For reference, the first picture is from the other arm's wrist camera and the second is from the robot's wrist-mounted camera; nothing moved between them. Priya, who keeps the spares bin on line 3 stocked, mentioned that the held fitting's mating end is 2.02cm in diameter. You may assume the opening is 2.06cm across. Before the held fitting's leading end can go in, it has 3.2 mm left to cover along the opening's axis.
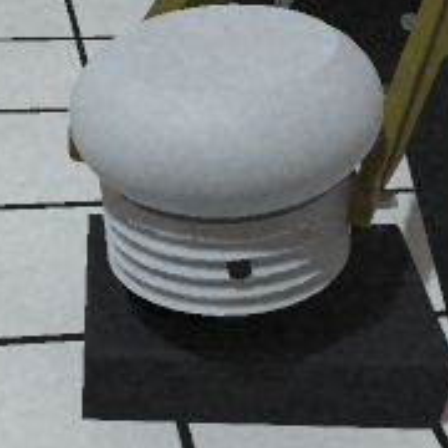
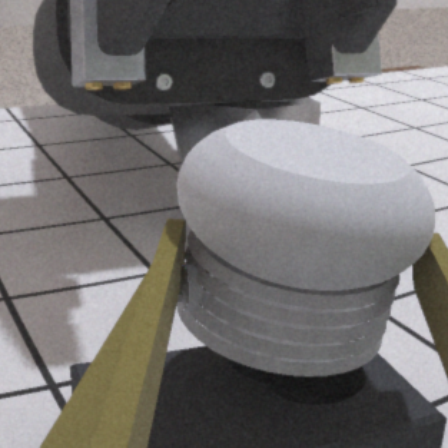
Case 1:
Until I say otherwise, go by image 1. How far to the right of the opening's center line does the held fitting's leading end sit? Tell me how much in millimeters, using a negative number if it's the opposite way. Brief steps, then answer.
Tip at x=227, y=286, opening at x=181, y=283
Gap along the axis ≈ 3.2 mm
Pushed straight in, it lands at x=225, y=300
Its miss has a component of 45.6 px to the right
Scale that way ≈ 5.72 px/mm
Offset = 45.6 / 5.72 = 8.0 mm
Answer: 8.0
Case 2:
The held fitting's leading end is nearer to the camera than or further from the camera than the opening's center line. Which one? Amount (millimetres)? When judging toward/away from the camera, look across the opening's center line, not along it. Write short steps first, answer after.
Image 1: tip at x=227, y=286, opening at x=181, y=283
Image 2: tip at x=271, y=356, opening at x=313, y=374
Let g be the gap along the axis, d the offset away from image 1's camera, and s the offset to the right in image 1
s ≈ 8.0 mm
In image 1 it looks 0.4 mm out along the axis: 0.78 g + 0.62 d - 0.02 s = 0.4
In image 2 it looks 2.9 mm out along the axis: 0.83 g - 0.53 d - 0.18 s = 2.9
Solving: g = 3.2 mm, d = -3.1 mm
Answer: nearer, 3.1 mm
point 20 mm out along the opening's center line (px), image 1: x=193, y=189
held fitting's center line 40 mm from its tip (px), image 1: x=222, y=68
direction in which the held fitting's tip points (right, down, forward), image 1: [0.09, 0.82, 0.57]
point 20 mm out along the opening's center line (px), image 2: x=320, y=286
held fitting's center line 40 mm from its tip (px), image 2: x=313, y=168
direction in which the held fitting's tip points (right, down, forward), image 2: [-0.18, 0.97, 0.17]
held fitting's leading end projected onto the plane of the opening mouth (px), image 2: x=270, y=370
